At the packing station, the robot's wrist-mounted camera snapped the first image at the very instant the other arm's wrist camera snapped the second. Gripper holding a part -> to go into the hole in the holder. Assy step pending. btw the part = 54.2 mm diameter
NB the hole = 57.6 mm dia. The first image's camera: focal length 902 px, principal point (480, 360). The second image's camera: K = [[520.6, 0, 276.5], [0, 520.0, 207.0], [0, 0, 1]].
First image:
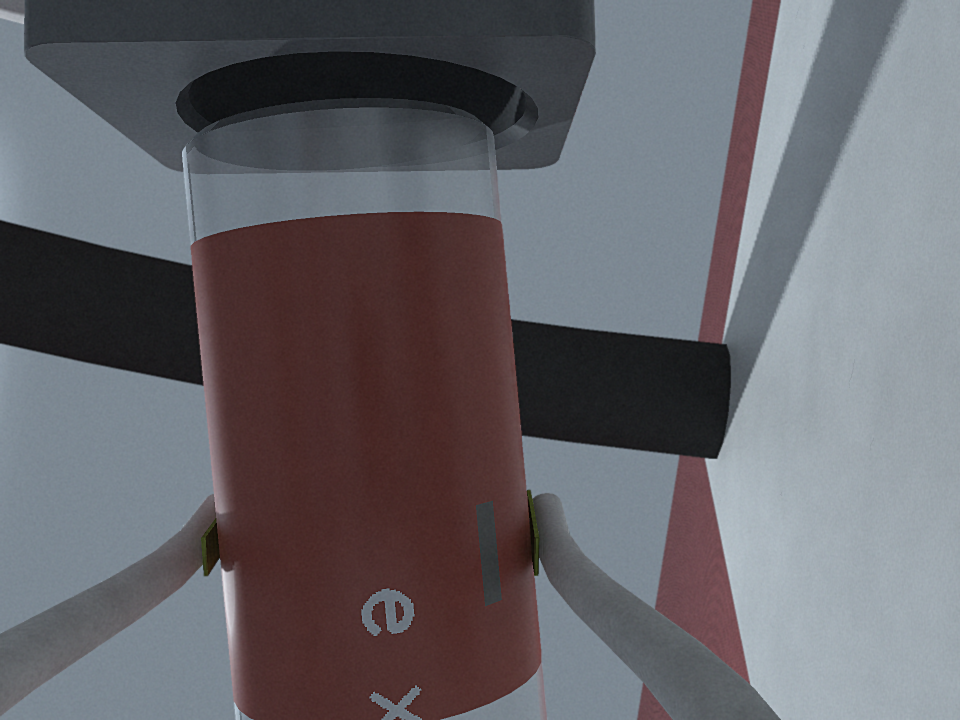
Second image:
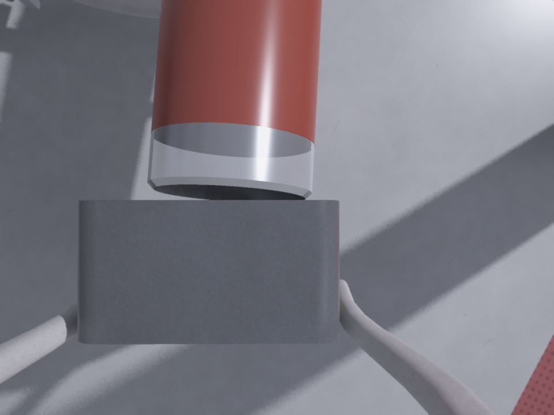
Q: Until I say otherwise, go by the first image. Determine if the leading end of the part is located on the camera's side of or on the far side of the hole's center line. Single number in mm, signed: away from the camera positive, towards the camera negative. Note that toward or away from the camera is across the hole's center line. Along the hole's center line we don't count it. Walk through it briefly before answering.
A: The first image: leading end at (340, 139), hole at (361, 120)
The second image: leading end at (230, 194), hole at (223, 202)
Let g be the gap along the axis, d the offset away from the first image's camera, and s the offset to the right in the first image
s ≈ -3.7 mm
In the first image it looks 3.4 mm out along the axis: 0.95 g + 0.3 d = 3.4
In the second image it looks 2.2 mm across the axis (right is positive): 0.97 d + 0.23 s = 2.2
Solving: g = 2.6 mm, d = 3.1 mm
Final answer: 3.1
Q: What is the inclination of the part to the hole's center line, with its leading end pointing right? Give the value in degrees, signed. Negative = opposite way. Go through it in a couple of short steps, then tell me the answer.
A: Leading end at (340, 139)
50 mm back along its center line: (367, 420)
If it were straight, that would be at (343, 422)
The difference has a component of 23.6 px right
At about 5.73 px/mm, that's 23.6 / 5.73 = 4.1 mm
Its tail end leans asin(4.1 / 50) = 5° that way, so its leading end points left
Final answer: -5
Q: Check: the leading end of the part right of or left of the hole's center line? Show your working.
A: Leading end at (340, 139), hole at (361, 120)
Gap along the axis ≈ 2.5 mm
Pushed straight in, it lands at (340, 125)
Its miss has a component of 21.1 px left
Scale that way ≈ 5.74 px/mm
Offset = 21.1 / 5.74 = 3.7 mm
Final answer: Left
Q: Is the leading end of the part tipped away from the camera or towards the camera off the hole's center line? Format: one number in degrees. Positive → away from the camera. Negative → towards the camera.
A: -3
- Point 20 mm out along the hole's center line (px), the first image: (363, 234)
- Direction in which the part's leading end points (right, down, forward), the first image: [-0.09, -1.00, -0.01]
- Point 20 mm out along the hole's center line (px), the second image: (223, 144)
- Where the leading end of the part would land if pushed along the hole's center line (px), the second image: (230, 202)
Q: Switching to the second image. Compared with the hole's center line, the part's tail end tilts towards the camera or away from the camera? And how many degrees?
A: 4° away
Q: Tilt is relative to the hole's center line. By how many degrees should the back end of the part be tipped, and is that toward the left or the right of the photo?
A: 4°, toward the left.
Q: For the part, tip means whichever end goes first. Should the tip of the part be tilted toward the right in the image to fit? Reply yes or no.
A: yes
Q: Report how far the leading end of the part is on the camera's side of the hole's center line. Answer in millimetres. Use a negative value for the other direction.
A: 4.3
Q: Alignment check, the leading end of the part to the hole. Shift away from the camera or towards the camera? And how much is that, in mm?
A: 4.3 mm away
